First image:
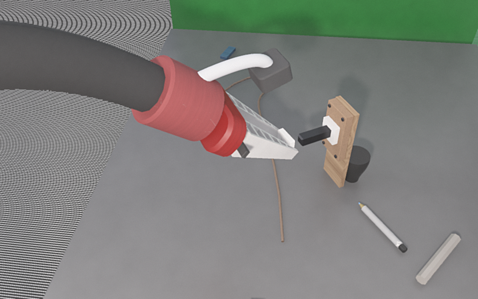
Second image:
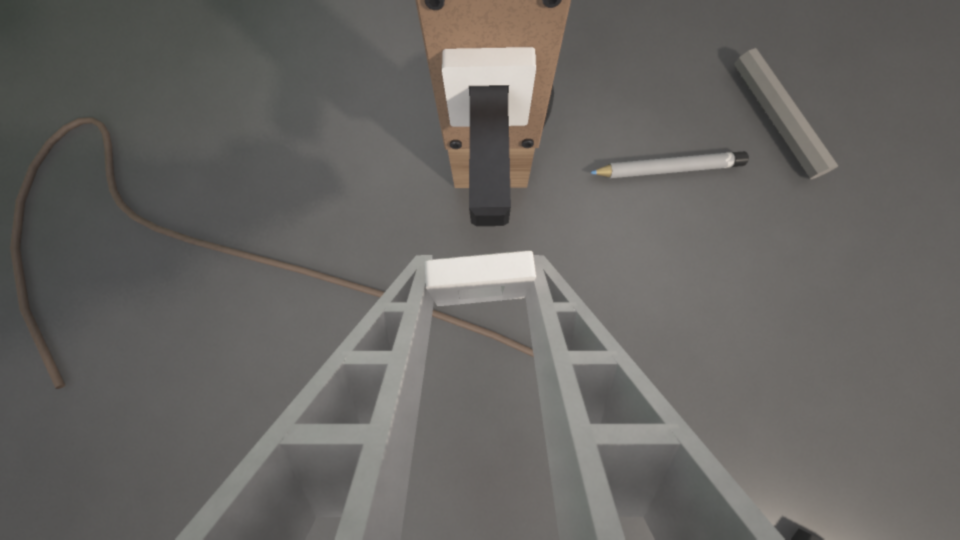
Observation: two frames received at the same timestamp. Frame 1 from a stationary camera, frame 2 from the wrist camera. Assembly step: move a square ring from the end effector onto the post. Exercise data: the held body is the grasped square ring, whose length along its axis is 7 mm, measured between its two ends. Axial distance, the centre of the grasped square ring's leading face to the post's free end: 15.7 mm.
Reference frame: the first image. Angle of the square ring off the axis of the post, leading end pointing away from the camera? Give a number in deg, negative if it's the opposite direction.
4
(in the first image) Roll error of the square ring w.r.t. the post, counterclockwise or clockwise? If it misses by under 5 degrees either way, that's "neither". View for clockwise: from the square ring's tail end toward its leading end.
neither
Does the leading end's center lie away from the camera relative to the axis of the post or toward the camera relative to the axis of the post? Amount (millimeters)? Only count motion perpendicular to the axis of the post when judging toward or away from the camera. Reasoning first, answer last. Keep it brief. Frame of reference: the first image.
The first image: leading end at [287, 142], post at [299, 140]
The second image: leading end at [478, 269], post at [489, 221]
Let g be the gap along the axis, d the offset away from the first image's camera, and s the offset downward in the first image
s ≈ -2.5 mm
In the first image it looks 15.2 mm out along the axis: 0.91 g + 0.41 d = 15.2
In the second image it looks -3.4 mm across the axis (right is positive): -0.68 d + 0.73 s = -3.4
Solving: g = 15.7 mm, d = 2.3 mm
Answer: away, 2.3 mm
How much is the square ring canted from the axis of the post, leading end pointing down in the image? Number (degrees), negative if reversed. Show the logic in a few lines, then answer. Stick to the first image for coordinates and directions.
Leading end at [287, 142]
10 mm back along its center line: [281, 144]
If it were straight, that would be at [281, 144]
The difference has a component of 0.5 px down in the image
At about 0.76 px/mm, that's 0.5 / 0.76 = 0.7 mm
Its tail end leans asin(0.7 / 10) = 4° that way, so its leading end points up in the image
Answer: -4
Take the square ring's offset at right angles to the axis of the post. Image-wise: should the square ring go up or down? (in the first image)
Down
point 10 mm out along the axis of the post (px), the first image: [292, 142]
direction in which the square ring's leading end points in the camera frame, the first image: [0.87, -0.34, 0.35]
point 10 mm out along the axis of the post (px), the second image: [490, 251]
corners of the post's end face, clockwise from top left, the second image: [475, 215], [504, 215], [503, 226], [476, 226]
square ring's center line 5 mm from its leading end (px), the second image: [480, 285]
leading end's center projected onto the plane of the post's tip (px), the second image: [478, 221]
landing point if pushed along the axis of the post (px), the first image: [298, 138]
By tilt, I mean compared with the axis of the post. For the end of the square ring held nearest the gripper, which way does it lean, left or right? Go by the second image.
right
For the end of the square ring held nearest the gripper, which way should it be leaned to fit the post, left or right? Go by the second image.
left
